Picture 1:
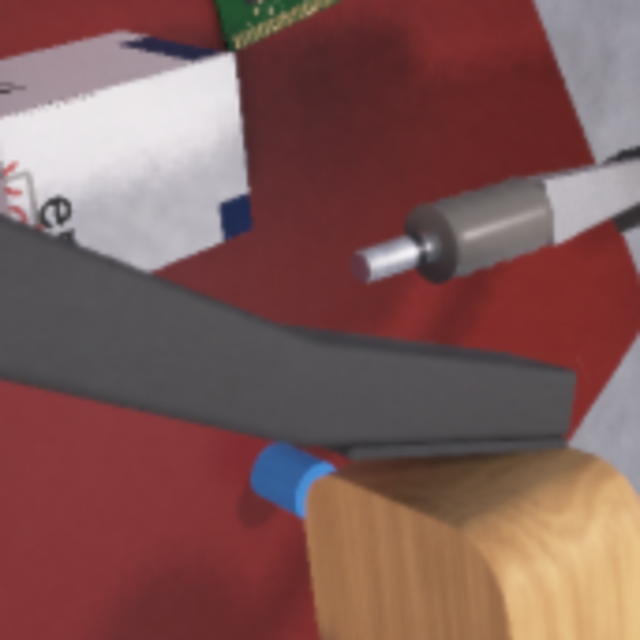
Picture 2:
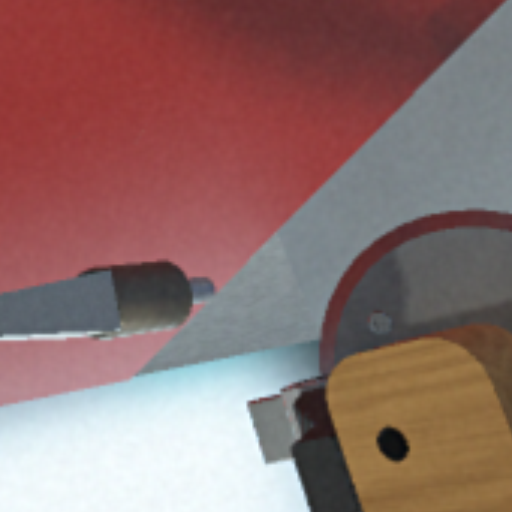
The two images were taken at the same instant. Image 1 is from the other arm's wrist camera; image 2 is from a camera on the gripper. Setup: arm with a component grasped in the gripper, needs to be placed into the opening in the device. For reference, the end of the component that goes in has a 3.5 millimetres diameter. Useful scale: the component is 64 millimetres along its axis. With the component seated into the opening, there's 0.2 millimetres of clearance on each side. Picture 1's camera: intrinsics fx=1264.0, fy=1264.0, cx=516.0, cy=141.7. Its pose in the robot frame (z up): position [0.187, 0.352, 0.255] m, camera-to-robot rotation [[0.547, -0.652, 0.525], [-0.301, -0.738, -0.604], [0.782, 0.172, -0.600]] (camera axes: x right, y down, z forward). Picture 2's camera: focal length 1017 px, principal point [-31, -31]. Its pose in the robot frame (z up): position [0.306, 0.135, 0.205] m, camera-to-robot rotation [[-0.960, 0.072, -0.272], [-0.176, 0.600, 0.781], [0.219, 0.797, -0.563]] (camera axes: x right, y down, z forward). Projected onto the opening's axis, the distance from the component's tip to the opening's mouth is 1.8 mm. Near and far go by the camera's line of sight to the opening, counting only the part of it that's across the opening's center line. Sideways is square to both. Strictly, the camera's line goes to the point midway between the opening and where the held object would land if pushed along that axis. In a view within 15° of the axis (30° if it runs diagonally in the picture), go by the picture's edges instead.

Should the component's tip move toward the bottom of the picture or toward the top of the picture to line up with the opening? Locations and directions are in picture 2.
down
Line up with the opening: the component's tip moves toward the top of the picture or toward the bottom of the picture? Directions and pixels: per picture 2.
down
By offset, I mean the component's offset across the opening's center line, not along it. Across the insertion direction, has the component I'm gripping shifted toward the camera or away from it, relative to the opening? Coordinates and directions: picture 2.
It has shifted away from the camera.
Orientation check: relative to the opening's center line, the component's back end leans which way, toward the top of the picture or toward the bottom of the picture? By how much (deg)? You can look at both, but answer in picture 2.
up, 1 degree
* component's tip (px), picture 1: [360, 267]
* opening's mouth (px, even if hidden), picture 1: [518, 498]
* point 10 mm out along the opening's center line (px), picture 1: [593, 460]
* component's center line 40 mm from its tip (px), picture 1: [614, 184]
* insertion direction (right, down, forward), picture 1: [-0.72, 0.18, -0.67]
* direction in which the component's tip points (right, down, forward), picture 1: [-0.71, 0.19, -0.68]
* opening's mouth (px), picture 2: [392, 444]
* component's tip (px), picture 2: [205, 289]
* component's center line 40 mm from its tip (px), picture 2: [8, 315]
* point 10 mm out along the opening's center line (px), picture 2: [356, 460]
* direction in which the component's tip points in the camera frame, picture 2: [0.72, 0.14, 0.68]
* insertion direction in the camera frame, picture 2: [0.71, 0.13, 0.69]
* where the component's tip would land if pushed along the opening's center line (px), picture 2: [212, 288]
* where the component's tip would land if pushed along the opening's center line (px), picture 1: [346, 271]
